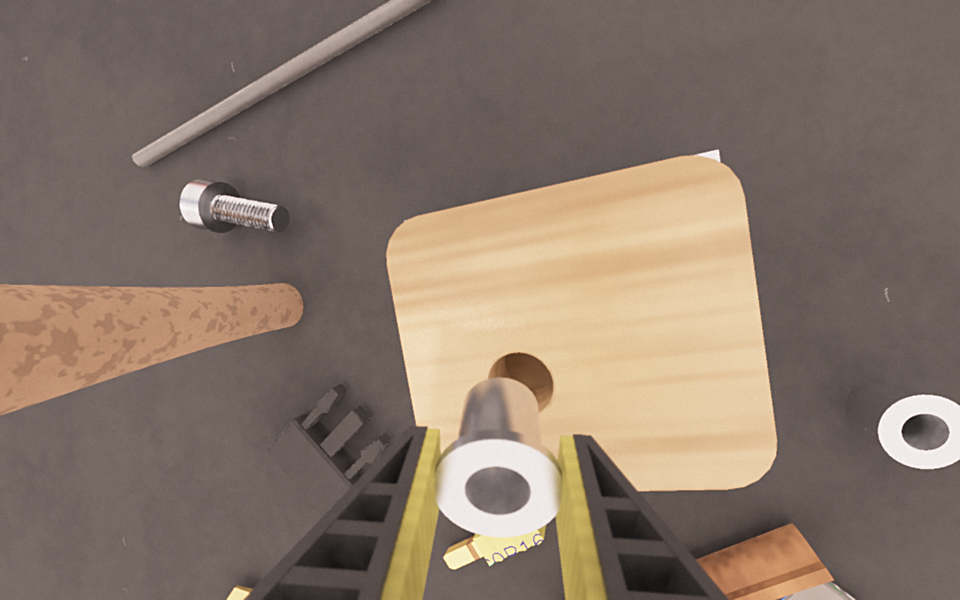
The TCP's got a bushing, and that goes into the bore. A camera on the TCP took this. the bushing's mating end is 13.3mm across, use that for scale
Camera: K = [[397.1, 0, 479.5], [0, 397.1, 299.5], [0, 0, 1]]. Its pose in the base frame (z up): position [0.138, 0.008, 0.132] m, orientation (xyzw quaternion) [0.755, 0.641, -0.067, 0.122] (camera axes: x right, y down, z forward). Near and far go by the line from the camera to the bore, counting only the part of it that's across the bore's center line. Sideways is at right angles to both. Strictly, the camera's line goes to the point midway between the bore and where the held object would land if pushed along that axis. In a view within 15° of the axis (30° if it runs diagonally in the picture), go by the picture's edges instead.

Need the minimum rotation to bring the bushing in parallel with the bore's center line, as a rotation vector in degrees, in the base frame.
[7, -19, 0]
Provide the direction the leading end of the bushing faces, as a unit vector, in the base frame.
[-0.32, -0.13, -0.94]
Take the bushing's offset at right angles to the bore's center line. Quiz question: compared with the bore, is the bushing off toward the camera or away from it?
Toward it
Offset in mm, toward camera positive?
3.2 mm
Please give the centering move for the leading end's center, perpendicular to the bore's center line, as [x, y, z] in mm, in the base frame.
[3.2, -1.0, 0.0]
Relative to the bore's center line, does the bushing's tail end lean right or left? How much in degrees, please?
Right, 17°
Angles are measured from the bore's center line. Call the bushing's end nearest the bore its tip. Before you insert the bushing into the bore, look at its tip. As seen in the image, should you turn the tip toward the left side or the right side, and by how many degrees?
The right side, 17 degrees
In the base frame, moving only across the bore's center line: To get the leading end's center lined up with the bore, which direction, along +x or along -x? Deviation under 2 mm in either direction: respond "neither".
+x
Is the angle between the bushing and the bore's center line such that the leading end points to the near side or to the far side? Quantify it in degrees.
Near side, 11°
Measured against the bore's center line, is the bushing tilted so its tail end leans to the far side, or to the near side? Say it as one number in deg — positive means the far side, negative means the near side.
+11
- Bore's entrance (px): x=519, y=385
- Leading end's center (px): x=500, y=409
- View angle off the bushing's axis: 38°
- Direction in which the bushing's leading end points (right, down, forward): [0.07, -0.39, 0.92]
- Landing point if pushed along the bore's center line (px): x=521, y=372
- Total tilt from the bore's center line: 20°
